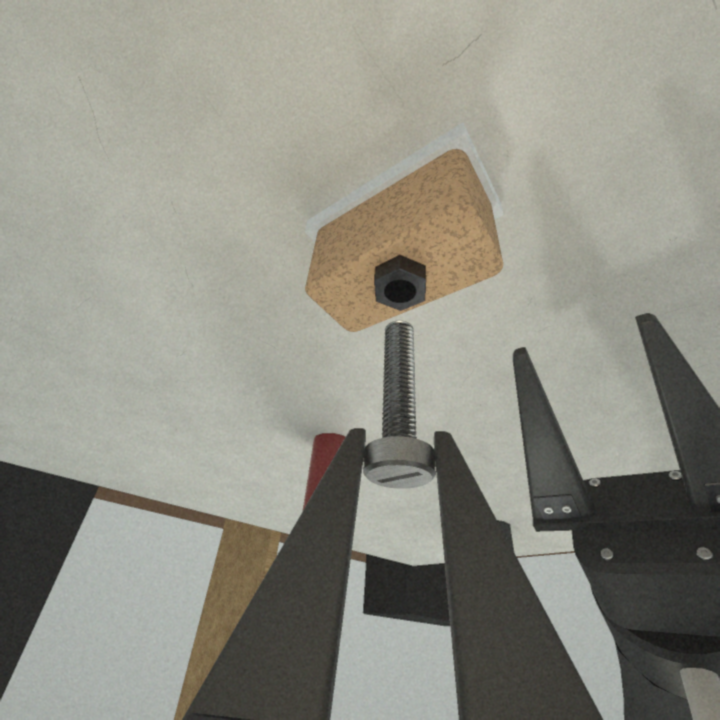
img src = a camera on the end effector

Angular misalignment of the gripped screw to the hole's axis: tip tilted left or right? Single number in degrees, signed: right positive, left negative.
-1
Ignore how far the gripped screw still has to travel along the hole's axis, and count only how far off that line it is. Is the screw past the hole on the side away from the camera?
Yes
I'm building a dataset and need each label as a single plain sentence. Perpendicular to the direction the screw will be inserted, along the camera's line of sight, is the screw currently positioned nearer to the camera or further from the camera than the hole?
It is positioned further from the camera.
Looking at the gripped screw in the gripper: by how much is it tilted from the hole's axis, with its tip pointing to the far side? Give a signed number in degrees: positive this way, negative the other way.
0
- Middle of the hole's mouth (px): [400, 291]
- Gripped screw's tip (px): [399, 329]
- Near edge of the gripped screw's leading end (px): [399, 319]
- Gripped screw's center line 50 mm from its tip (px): [399, 444]
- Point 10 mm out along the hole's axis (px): [399, 309]
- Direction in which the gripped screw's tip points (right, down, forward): [0.06, -0.80, 0.59]
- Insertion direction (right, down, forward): [0.08, -0.81, 0.58]
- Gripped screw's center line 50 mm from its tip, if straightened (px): [396, 444]
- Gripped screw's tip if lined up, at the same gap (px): [399, 318]
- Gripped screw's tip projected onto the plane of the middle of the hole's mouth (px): [399, 302]
